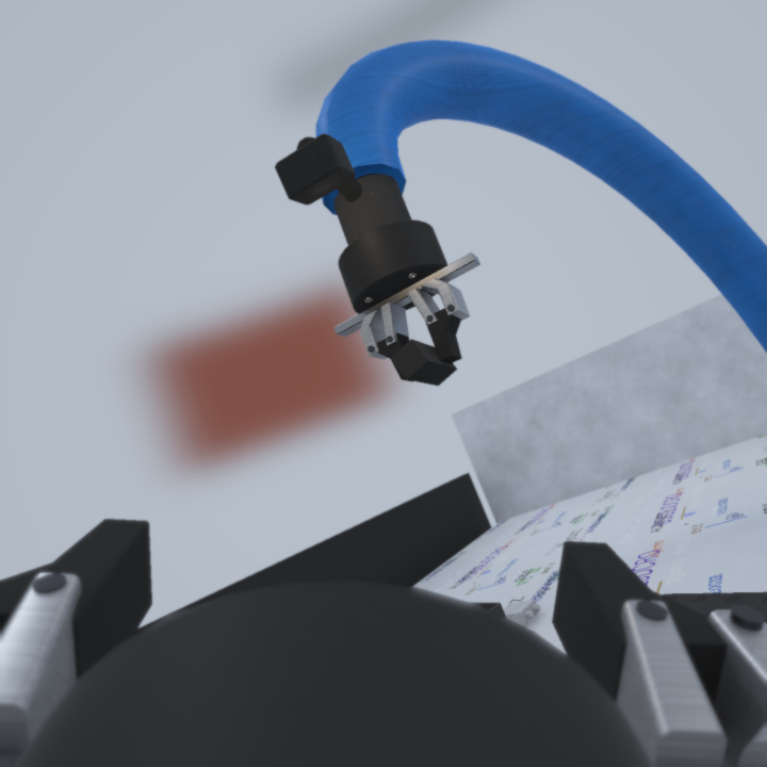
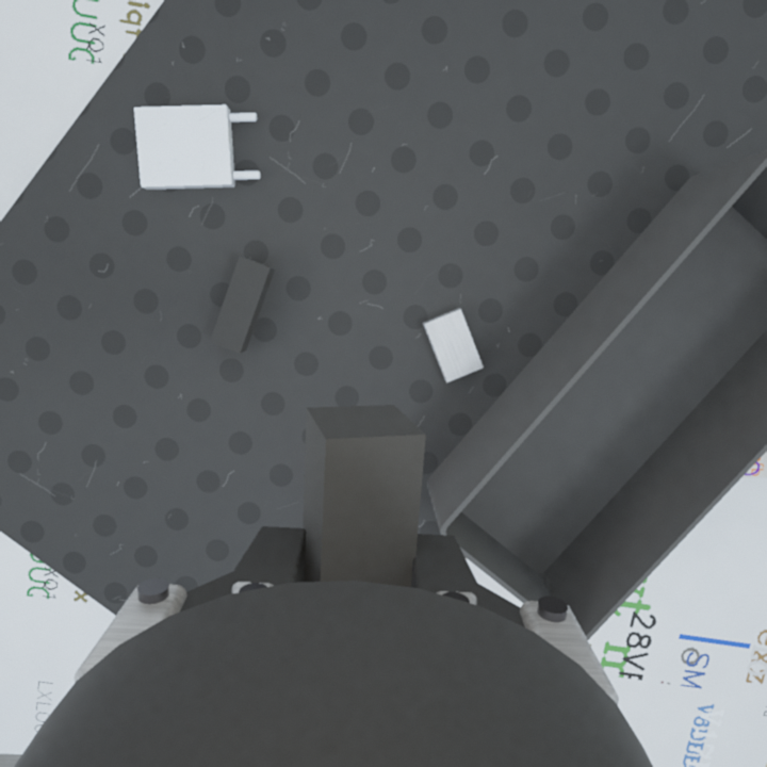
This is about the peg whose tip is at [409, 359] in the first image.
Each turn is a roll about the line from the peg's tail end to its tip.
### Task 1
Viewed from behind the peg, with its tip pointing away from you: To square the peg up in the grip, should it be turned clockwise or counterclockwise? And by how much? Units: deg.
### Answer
17° counterclockwise
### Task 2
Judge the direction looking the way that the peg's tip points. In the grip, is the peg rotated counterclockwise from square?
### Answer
No
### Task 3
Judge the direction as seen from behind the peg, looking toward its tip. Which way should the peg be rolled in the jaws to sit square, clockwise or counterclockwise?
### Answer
Counterclockwise
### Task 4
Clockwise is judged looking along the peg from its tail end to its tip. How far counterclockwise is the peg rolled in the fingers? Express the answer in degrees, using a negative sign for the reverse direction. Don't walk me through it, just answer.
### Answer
-17
